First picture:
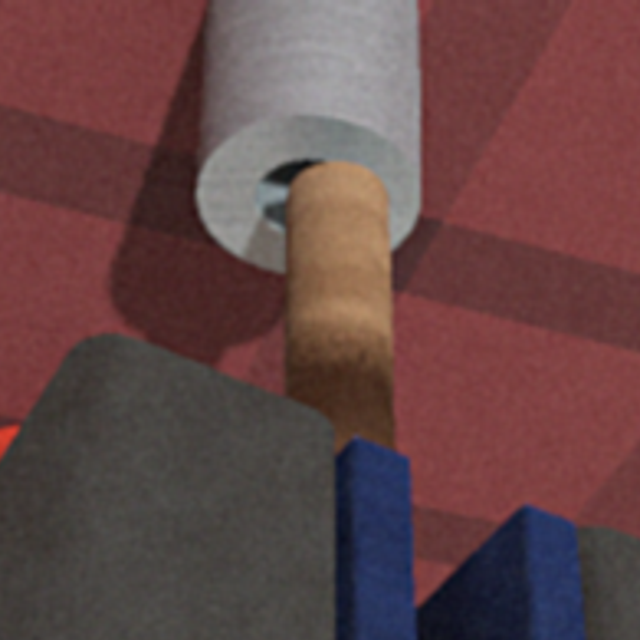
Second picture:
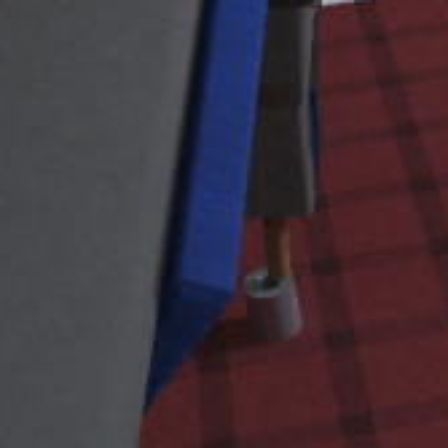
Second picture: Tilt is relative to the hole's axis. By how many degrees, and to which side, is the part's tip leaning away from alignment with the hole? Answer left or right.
5.6 degrees, left
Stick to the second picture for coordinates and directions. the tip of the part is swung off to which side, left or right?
left
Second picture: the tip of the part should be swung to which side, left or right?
right
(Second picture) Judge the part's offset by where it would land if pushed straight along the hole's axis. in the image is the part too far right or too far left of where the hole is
too far right
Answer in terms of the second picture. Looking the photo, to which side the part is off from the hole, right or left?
Right
